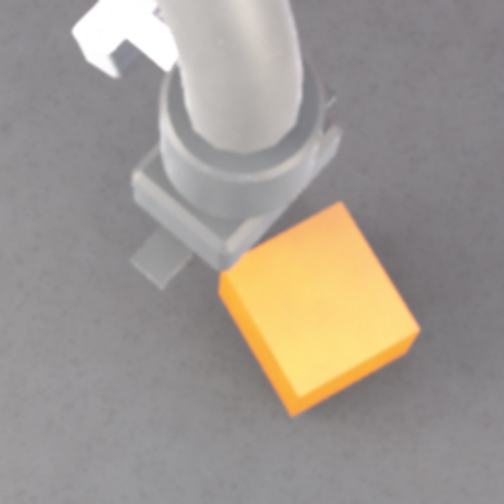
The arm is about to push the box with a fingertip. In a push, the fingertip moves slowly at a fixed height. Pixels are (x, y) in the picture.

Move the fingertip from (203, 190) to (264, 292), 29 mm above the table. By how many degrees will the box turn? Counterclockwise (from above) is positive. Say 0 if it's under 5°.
16
